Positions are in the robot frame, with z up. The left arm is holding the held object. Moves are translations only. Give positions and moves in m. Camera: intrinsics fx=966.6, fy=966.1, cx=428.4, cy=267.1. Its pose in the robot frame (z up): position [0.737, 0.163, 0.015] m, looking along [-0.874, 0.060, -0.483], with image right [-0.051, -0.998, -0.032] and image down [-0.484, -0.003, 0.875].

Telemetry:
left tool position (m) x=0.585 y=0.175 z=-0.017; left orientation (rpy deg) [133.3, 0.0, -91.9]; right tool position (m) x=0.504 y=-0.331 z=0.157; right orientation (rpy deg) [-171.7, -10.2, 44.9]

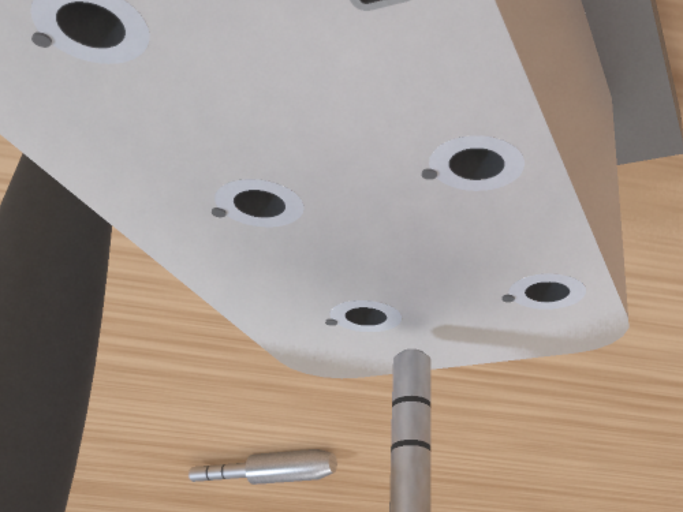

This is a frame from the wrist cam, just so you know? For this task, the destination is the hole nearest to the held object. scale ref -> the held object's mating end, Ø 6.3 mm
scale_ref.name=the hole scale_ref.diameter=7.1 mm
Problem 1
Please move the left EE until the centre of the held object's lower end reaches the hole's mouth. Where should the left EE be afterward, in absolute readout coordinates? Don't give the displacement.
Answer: x=0.589 y=0.183 z=-0.022

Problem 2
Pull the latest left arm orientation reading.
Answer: [133.3, 0.0, -91.9]
